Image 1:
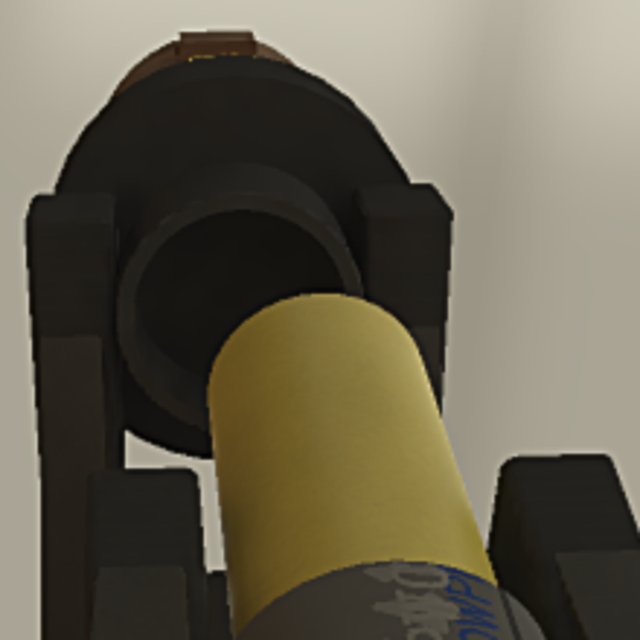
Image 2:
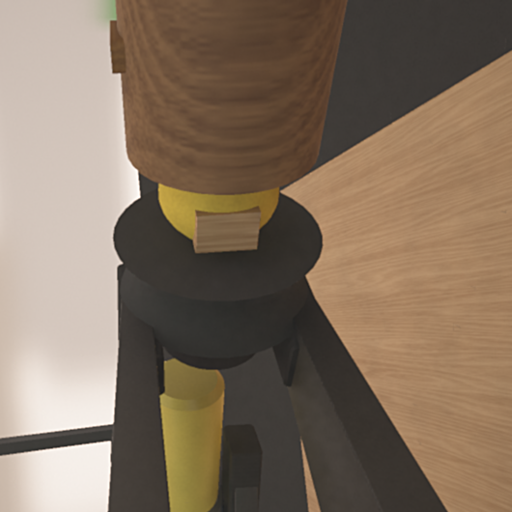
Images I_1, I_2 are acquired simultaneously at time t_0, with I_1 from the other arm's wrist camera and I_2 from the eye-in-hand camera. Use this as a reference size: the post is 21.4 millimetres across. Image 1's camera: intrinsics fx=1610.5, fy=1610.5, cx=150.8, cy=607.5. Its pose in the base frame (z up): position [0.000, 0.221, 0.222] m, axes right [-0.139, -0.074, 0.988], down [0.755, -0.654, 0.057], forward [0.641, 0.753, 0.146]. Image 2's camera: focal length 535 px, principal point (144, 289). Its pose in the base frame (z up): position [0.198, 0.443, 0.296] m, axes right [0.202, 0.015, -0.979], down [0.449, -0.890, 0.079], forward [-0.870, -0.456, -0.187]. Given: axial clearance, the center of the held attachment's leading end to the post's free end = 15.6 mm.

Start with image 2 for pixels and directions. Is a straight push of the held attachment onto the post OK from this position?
Not yet. Tilt the held attachment's tail end 9 degrees farther from the camera, pivoting on its leading end. Move the held attachment 6 mm left and 1 mm closer to the camera. Then push it straight on.
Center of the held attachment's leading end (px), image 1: (240, 317)
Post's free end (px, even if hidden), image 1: (313, 383)
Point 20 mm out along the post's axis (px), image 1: (295, 296)
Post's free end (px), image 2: (185, 377)
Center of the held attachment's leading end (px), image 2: (210, 330)
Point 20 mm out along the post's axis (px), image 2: (186, 317)
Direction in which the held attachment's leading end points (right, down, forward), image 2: [0.04, 0.75, 0.66]
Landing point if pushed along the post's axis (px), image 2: (208, 376)
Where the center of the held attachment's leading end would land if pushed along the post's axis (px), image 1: (250, 387)
